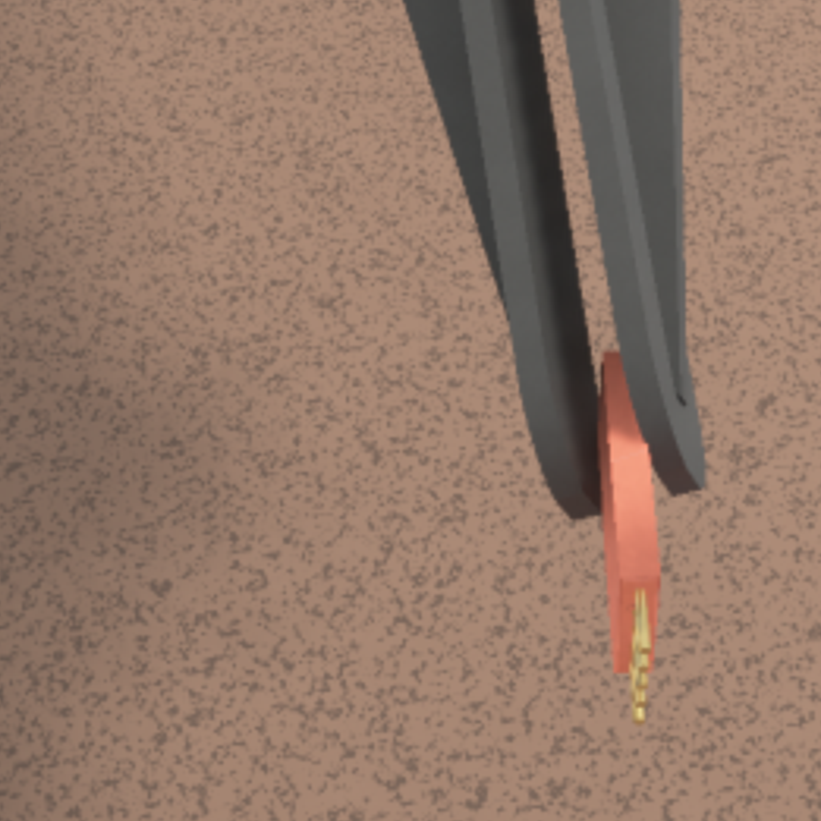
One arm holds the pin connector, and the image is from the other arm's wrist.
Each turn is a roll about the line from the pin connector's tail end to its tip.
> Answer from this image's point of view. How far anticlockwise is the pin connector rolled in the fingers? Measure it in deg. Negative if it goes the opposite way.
-19

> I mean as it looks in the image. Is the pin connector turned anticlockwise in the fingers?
No

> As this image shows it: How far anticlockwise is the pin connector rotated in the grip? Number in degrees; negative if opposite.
-19

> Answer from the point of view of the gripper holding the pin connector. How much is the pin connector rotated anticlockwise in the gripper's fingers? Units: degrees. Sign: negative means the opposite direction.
19
